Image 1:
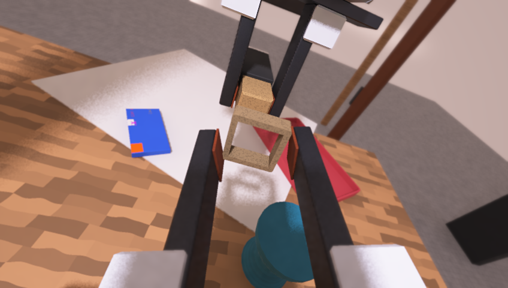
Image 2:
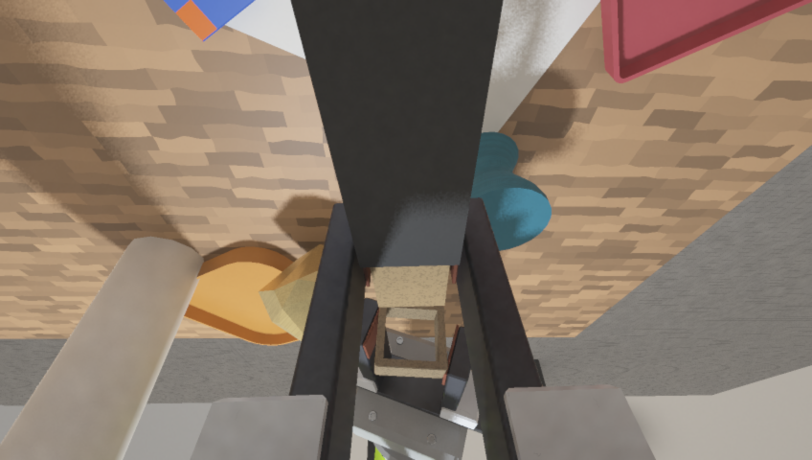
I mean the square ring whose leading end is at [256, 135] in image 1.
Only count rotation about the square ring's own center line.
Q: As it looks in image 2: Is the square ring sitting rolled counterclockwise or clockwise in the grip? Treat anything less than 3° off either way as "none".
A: Counterclockwise
